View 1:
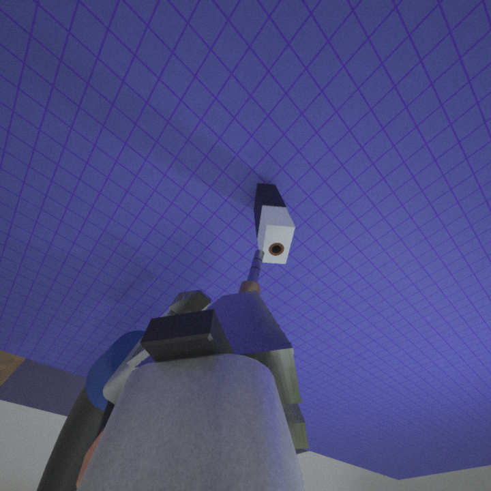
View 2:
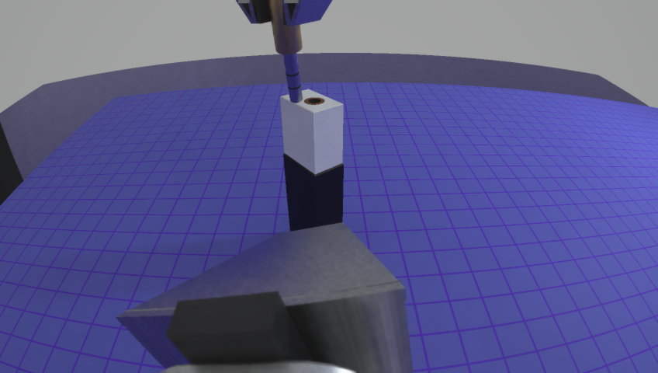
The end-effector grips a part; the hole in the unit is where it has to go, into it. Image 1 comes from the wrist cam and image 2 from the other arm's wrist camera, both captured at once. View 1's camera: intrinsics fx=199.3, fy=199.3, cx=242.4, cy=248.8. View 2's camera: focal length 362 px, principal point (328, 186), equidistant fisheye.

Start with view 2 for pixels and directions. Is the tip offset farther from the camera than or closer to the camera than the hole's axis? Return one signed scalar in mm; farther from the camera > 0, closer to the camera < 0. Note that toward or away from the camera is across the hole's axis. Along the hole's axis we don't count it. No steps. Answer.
-7
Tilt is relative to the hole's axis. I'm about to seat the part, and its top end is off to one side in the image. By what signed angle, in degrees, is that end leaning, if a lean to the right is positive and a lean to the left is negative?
-4°
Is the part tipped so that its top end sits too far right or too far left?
left
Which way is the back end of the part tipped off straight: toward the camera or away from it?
The back end is tipped toward the camera.
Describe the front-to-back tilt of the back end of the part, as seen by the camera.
Leaning toward the camera
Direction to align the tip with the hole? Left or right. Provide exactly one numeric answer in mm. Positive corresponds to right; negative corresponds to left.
9
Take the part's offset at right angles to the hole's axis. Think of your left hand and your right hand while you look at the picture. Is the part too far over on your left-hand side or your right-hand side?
It's too far over on the left-hand side.
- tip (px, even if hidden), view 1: (259, 252)
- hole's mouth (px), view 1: (276, 249)
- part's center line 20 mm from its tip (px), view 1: (254, 274)
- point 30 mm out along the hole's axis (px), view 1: (283, 277)
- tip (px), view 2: (296, 100)
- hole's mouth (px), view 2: (314, 101)
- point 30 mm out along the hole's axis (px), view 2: (313, 44)
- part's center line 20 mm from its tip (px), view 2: (291, 66)
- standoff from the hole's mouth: 4 mm
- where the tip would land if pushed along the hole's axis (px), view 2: (296, 107)
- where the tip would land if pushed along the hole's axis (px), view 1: (259, 249)
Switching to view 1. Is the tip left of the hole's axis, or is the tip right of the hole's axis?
left
